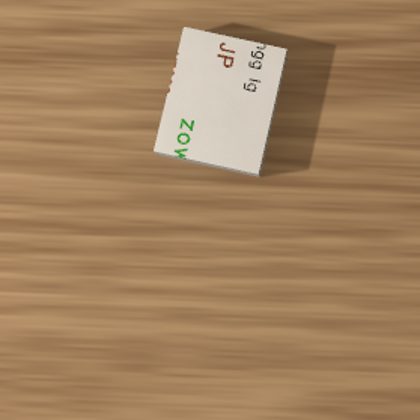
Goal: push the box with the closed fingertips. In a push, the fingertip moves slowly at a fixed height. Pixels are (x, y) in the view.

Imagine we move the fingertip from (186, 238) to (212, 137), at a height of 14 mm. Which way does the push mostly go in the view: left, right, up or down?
up

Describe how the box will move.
It slides along with almost no turn.
